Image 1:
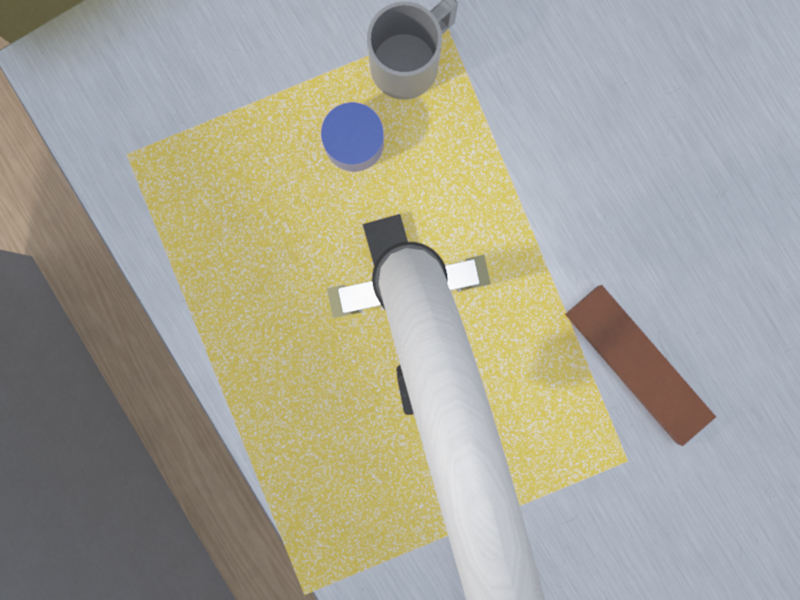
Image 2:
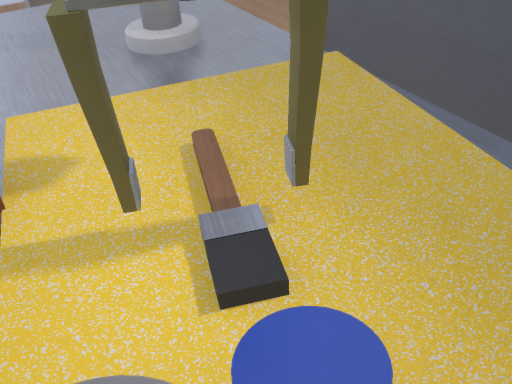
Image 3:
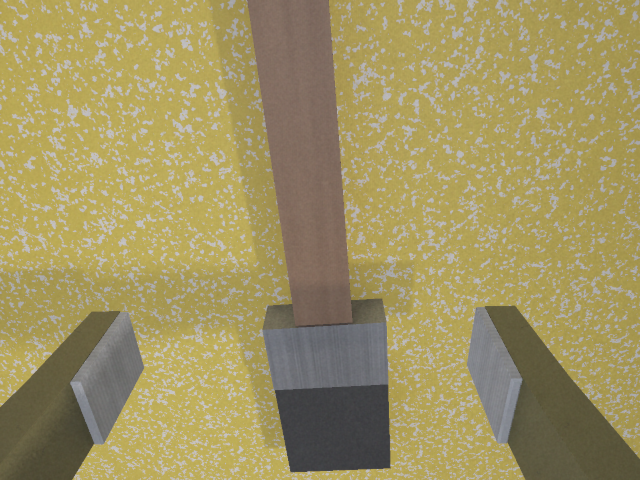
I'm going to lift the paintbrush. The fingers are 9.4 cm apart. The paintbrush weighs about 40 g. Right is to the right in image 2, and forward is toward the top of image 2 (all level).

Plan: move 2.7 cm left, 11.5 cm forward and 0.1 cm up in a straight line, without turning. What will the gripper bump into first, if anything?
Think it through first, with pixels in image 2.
Path of the gripper's tip: [215, 189] to [190, 109]
Height above the table: 2.5 cm to 2.6 cm
Nothing is in the way.
Answer: Nothing
